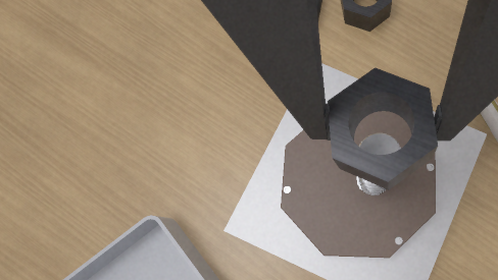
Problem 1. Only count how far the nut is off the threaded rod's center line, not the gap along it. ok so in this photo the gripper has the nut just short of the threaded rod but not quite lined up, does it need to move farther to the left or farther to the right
farther to the right
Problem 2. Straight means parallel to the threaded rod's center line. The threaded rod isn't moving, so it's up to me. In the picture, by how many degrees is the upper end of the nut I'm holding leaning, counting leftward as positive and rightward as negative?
5°
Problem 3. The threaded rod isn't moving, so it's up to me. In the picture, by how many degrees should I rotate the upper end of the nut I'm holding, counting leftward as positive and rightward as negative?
-5°
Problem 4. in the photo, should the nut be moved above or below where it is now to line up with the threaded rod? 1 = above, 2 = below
1
